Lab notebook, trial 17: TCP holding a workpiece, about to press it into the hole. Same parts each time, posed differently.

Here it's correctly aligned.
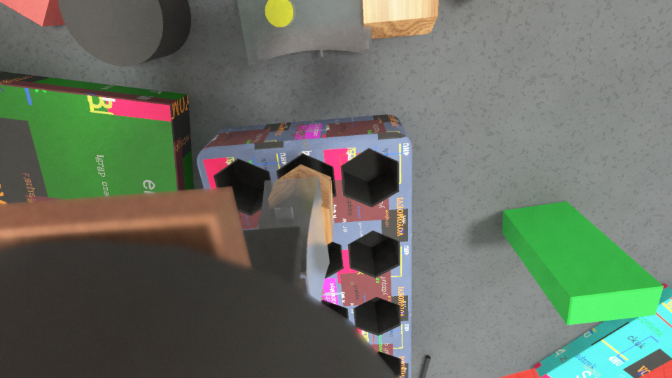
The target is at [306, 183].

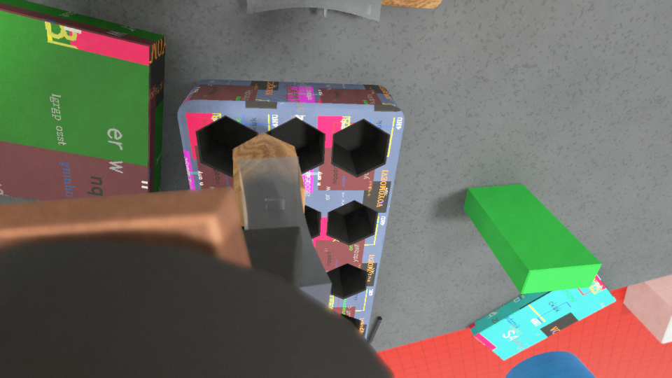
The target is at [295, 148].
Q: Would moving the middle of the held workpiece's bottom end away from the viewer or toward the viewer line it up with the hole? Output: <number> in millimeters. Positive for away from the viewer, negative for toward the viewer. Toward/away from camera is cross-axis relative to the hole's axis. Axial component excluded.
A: 0.1
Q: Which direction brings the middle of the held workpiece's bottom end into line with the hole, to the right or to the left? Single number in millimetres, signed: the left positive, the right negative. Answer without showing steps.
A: -13.7
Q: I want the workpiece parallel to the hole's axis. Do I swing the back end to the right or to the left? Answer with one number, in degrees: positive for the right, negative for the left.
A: -8.0
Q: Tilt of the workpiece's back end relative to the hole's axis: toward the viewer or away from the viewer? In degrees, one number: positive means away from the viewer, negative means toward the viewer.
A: 5.8
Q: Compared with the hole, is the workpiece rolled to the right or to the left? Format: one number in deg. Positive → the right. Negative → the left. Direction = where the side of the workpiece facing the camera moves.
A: 0.4

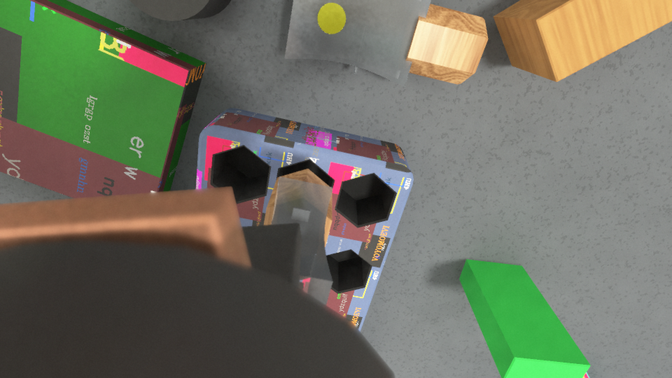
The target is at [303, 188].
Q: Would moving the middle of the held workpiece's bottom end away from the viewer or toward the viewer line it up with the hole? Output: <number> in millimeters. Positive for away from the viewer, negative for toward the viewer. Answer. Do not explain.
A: -0.1
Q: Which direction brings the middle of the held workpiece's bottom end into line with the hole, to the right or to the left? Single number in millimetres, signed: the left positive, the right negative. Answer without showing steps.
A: 0.0
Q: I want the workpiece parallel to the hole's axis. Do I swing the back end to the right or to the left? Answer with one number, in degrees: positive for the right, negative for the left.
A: -0.8
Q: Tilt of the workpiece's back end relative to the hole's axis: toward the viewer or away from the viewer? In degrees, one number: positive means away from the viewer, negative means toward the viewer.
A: -1.8
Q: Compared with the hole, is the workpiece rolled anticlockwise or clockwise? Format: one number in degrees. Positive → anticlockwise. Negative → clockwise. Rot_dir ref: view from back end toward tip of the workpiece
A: -0.3
